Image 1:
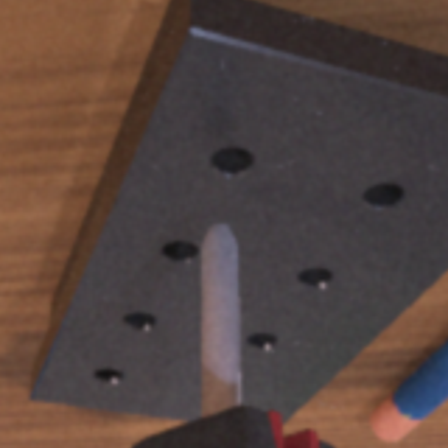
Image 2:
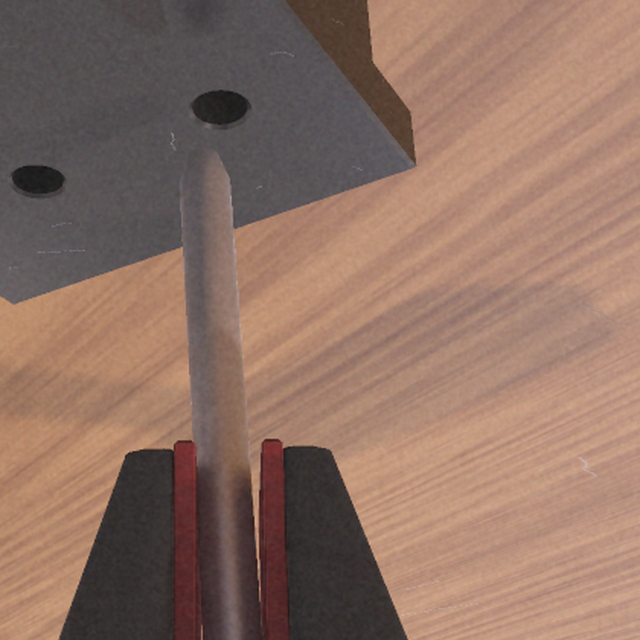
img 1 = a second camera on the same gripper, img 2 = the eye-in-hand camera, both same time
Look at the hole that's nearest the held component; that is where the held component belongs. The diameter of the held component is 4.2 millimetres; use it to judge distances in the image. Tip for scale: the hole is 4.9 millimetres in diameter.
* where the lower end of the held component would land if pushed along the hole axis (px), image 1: [219, 180]
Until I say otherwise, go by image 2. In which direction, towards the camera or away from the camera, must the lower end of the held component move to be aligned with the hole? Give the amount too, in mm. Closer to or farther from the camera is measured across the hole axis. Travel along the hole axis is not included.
3 mm away
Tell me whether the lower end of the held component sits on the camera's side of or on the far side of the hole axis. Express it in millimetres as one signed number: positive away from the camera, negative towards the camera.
-3
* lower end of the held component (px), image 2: [203, 156]
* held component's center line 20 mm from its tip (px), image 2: [216, 376]
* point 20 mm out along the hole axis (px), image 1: [235, 310]
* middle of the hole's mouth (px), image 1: [232, 162]
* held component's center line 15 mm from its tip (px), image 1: [220, 340]
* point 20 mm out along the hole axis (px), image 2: [225, 310]
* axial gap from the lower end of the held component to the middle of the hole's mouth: 7 mm
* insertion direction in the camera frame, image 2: [-0.02, -0.90, 0.44]
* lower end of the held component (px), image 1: [219, 230]
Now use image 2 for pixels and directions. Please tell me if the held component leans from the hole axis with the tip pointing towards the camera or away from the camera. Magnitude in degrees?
1 degree towards
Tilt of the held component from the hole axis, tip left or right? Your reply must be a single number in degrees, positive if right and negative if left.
-2
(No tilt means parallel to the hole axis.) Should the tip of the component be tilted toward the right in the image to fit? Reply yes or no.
yes
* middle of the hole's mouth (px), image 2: [220, 110]
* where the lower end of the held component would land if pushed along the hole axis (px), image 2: [201, 86]
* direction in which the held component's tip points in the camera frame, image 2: [-0.06, -0.91, 0.41]
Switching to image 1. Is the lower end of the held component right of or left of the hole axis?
left
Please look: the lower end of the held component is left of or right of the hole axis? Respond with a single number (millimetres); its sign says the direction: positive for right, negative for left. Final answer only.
-2
